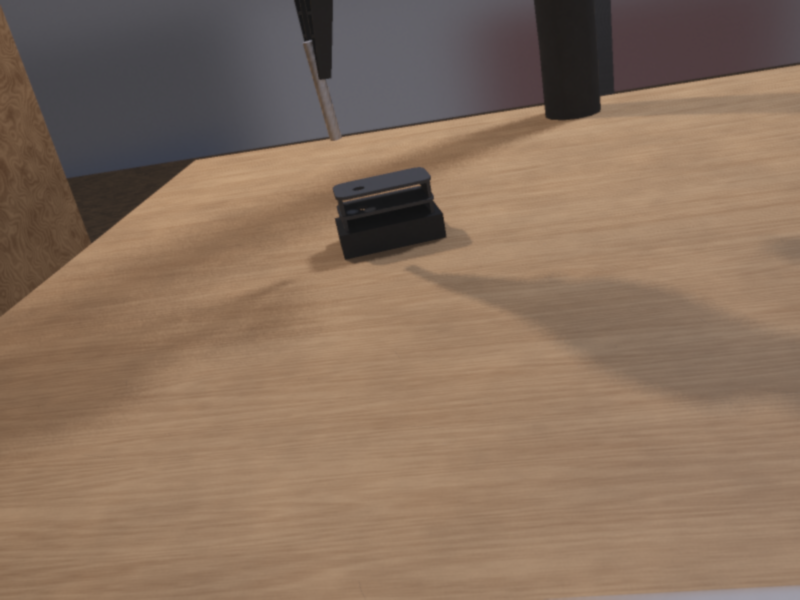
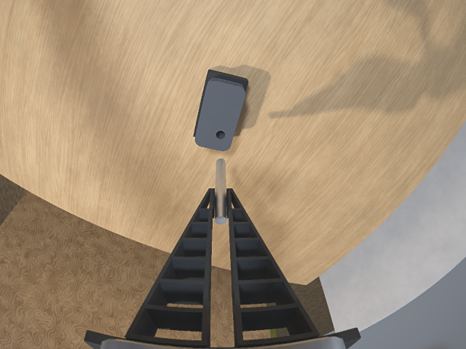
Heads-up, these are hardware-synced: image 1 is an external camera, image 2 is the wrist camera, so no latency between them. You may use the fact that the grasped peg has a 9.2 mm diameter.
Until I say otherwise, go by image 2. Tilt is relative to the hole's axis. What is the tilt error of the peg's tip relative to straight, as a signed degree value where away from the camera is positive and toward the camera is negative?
-4.0°
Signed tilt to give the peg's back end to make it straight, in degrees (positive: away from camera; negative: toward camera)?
-4.0°
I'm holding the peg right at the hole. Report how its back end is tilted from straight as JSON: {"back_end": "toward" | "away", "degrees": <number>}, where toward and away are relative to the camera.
{"back_end": "away", "degrees": 4.0}
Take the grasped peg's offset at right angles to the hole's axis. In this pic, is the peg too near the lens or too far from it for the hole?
Too far
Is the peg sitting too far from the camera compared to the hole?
Yes
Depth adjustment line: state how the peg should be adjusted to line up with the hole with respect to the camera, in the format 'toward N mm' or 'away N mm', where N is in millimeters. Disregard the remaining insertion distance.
toward 9.7 mm
